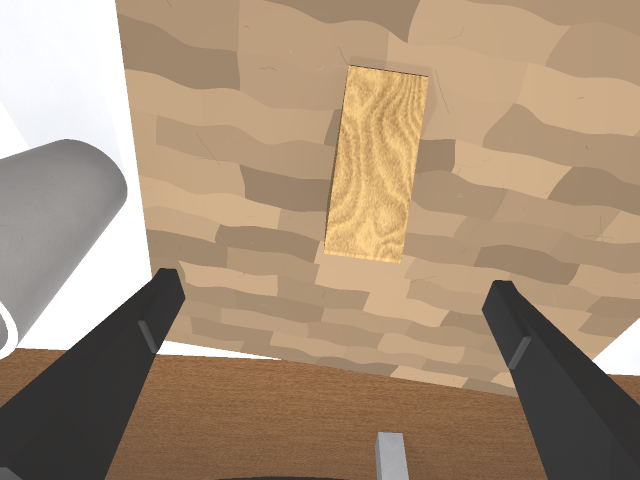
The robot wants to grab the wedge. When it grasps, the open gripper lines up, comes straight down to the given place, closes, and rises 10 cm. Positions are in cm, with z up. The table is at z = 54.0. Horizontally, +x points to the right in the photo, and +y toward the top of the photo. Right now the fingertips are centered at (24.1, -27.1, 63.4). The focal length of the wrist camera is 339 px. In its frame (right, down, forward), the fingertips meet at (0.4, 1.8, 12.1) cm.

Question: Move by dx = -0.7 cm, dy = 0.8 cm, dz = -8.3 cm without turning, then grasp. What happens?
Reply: It's held firmly, and lifts cleanly.

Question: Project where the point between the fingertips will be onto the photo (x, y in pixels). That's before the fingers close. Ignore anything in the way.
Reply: (322, 171)

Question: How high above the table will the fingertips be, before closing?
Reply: 1.1 cm

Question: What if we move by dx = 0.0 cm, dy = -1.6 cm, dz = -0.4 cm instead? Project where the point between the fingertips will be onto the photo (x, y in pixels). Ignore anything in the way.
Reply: (330, 311)

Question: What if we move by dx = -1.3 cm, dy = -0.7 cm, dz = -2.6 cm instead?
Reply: (301, 258)

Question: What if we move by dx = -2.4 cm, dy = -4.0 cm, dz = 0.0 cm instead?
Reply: (274, 355)
